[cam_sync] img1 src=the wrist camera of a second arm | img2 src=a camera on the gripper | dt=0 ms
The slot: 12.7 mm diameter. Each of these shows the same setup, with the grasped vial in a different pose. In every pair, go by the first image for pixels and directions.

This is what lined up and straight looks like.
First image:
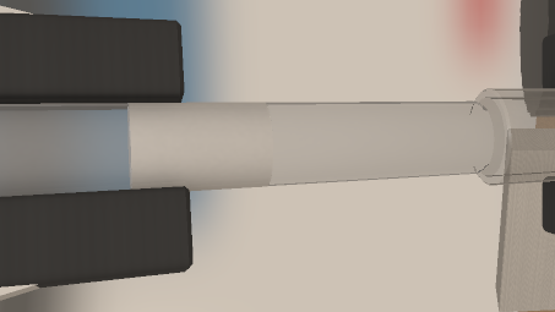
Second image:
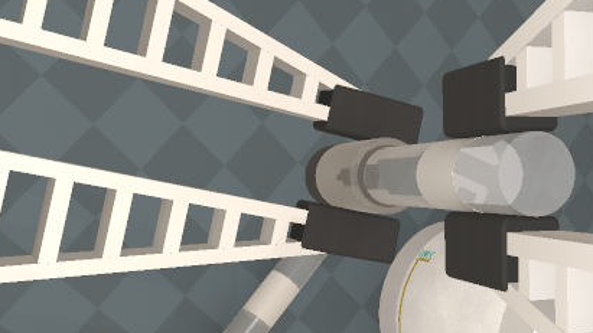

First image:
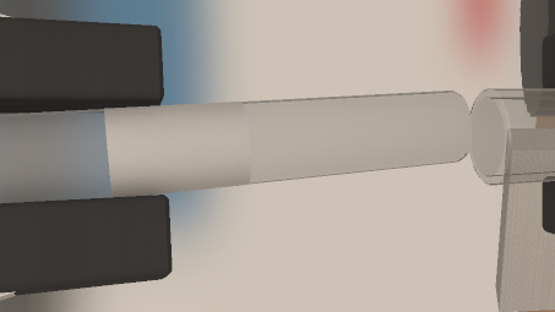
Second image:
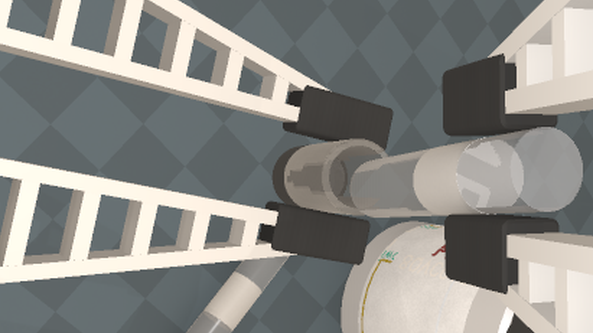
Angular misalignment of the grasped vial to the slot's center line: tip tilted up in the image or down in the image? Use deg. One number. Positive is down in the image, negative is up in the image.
-3
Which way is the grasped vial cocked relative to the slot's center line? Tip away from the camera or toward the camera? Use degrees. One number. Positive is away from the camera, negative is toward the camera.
0
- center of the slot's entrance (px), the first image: [486, 137]

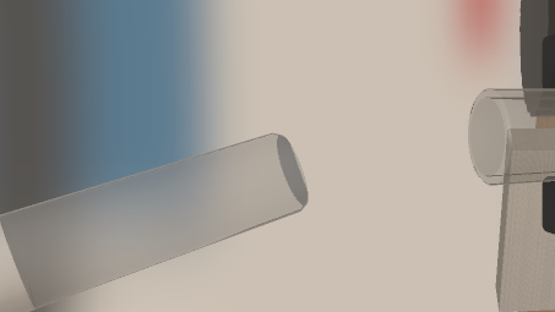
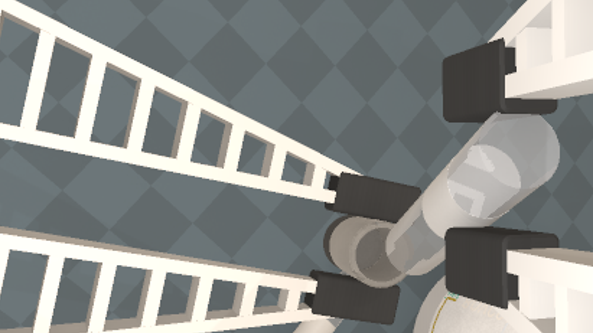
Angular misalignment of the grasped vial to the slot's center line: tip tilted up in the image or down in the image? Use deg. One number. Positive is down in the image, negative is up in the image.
-16
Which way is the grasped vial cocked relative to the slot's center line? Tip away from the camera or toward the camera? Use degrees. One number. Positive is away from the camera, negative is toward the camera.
3
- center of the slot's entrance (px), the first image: [486, 137]

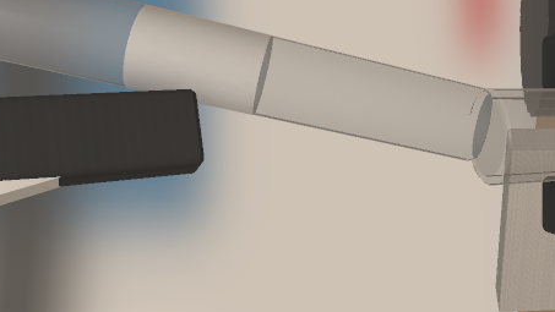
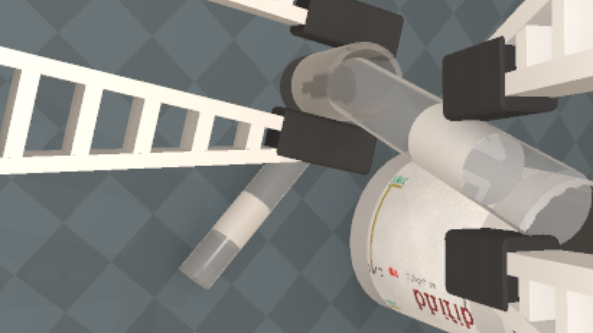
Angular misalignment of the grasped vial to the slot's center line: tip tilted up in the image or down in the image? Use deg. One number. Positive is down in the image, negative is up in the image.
14
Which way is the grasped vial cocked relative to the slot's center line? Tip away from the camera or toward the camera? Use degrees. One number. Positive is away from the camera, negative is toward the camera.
-13
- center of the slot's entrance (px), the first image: [486, 137]

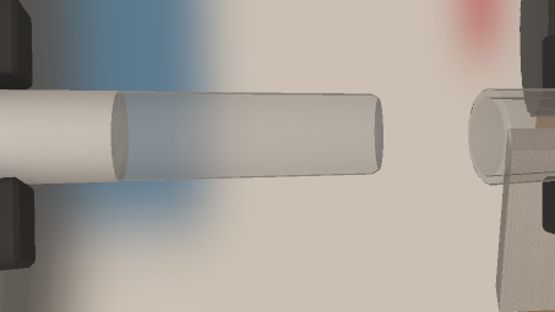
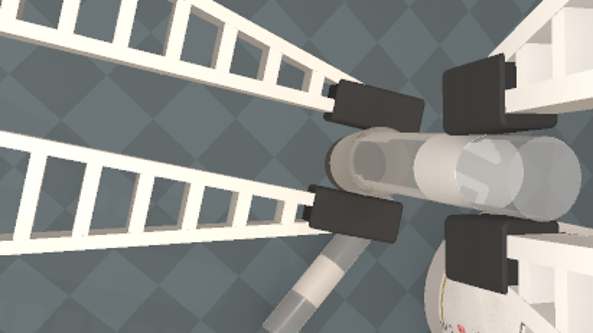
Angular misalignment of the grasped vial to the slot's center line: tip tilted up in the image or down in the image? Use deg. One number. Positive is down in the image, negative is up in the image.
1
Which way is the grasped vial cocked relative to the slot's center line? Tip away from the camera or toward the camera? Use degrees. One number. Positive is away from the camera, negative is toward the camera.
-11
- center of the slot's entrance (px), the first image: [486, 137]
